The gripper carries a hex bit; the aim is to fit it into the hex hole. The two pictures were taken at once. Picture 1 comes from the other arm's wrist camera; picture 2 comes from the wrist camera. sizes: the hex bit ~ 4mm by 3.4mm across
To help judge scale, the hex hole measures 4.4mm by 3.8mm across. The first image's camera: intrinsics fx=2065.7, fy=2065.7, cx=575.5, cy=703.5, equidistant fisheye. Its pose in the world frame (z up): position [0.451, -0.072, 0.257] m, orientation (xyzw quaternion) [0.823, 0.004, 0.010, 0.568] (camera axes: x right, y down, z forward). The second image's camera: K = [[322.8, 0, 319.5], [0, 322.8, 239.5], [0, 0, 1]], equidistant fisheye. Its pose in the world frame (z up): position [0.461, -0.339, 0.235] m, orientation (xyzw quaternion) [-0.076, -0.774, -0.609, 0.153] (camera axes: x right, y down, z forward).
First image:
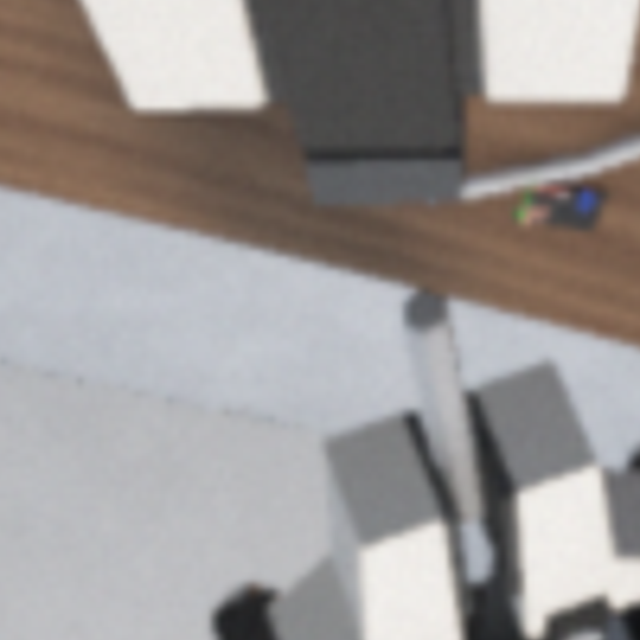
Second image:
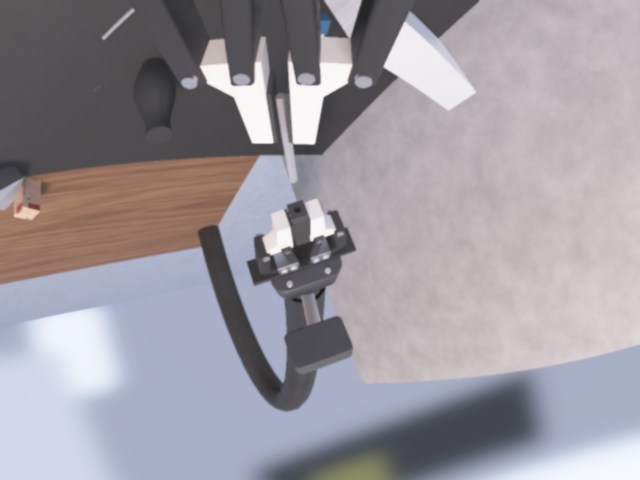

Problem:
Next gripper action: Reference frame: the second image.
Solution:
It's lined up and straight, so guide it straight in.
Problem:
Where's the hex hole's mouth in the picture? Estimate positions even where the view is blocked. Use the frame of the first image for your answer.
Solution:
(392, 132)
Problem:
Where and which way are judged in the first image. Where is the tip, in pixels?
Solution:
(424, 311)
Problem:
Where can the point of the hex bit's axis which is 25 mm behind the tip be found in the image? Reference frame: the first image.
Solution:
(447, 419)
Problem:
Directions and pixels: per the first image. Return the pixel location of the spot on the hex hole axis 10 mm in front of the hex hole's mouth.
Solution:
(404, 201)
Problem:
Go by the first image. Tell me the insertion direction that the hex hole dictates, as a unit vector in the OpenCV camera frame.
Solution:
[0.00, -0.20, -0.98]
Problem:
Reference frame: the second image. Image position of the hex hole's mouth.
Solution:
(297, 209)
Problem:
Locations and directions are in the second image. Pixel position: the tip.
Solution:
(293, 180)
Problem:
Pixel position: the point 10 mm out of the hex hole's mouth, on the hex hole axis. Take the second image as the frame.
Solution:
(296, 200)
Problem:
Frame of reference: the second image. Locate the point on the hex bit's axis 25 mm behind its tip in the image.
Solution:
(287, 145)
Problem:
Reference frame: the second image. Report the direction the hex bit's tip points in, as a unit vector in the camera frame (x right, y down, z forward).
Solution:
[0.01, 0.39, 0.92]
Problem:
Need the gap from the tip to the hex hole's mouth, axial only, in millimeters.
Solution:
29
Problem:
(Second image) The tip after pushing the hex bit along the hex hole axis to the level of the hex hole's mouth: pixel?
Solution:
(297, 209)
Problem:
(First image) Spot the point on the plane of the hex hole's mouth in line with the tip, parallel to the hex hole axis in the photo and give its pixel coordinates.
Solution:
(392, 132)
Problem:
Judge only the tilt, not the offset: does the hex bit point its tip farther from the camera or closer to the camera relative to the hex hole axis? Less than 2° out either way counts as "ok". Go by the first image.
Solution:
ok
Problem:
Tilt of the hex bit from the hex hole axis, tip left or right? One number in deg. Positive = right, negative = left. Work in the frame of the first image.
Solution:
-1
